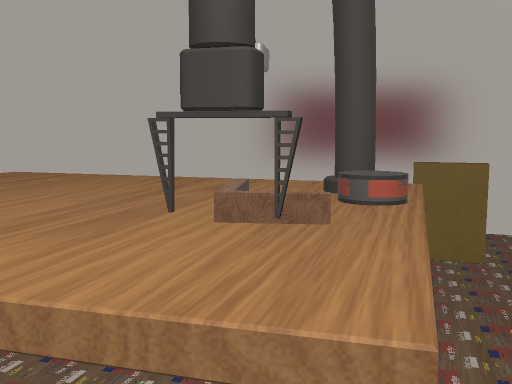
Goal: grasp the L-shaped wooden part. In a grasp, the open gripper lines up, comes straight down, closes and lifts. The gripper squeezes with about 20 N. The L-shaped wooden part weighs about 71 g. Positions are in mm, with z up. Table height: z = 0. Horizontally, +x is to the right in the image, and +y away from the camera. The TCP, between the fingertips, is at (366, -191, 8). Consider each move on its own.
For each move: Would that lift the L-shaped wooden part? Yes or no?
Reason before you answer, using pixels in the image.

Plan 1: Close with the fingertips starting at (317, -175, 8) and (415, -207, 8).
Open fingertips: (173, 212) and (275, 217)
Their height above the table: 8 mm
Way in: clear.
The fingers overlap it by 21 mm from their tips.
They meet a corner or a slope.
That's too steep for friction to hold.
Answer: No

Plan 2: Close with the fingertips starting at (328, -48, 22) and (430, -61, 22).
Open fingertips: (198, 184) and (283, 186)
Their height above the table: 22 mm
Way in: clear.
The fingers overlap it by 7 mm from their tips.
Width at the pads: 16 mm
Once gripped, the pads press on it head-on.
Weight: about 71 g
Center of mass: (250, 201), 87 mm horizontally from the middle of where it's gripped
The pads can hold that.
Answer: Yes

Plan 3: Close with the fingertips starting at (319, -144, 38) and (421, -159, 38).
Open fingertips: (180, 178) and (280, 179)
Their height above the table: 38 mm
Way in: clear.
Between the pads: nothing. They close 9 mm short of it.
Answer: No

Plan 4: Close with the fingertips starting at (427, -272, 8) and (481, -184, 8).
Open fingertips: (294, 230) and (343, 213)
Their height above the table: 8 mm
Way in: clear.
Between the pads: nothing. They close 2 mm to the side of it.
Answer: No
